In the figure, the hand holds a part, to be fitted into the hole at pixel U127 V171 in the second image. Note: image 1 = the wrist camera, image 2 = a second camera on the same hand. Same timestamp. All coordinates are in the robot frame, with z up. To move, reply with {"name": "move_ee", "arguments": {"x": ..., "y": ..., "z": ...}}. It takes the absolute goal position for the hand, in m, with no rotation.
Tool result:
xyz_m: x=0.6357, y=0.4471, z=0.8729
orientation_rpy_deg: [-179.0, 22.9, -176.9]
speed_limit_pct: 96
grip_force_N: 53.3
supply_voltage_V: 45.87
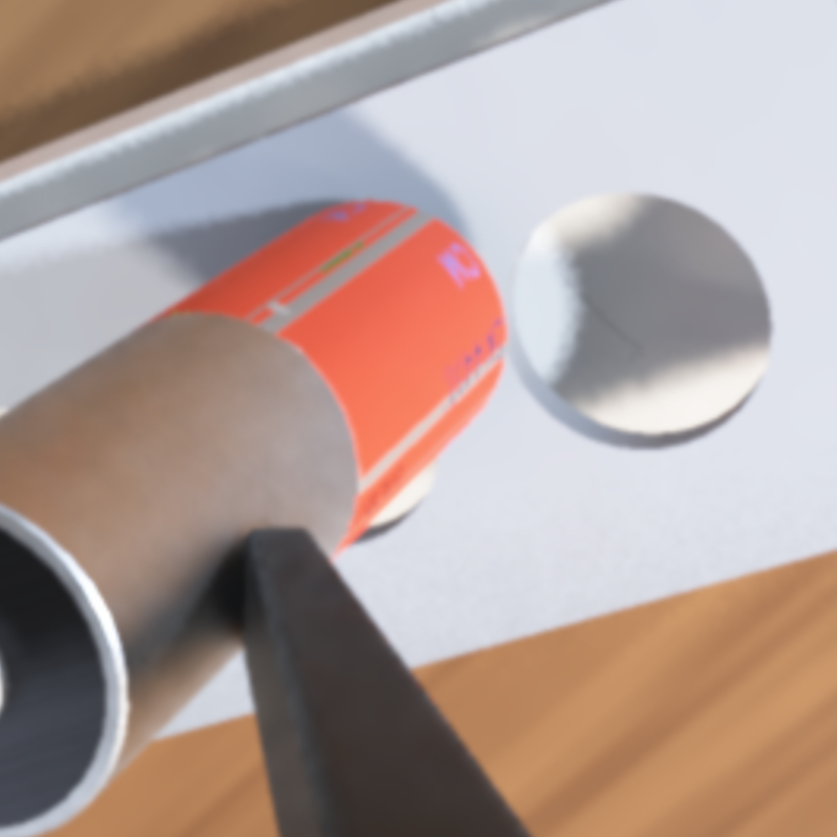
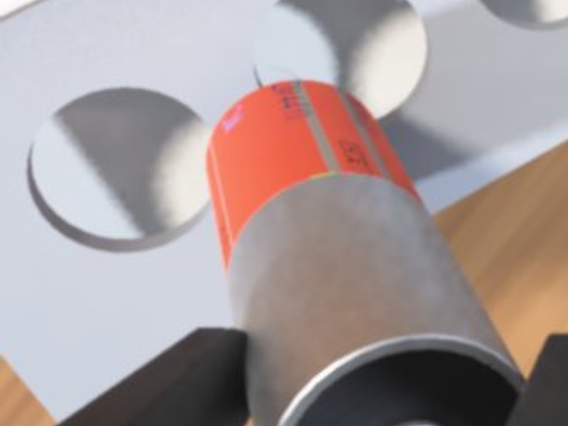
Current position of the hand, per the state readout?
x=0.6357, y=0.4471, z=0.8729

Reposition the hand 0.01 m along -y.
{"name": "move_ee", "arguments": {"x": 0.6357, "y": 0.4371, "z": 0.8729}}
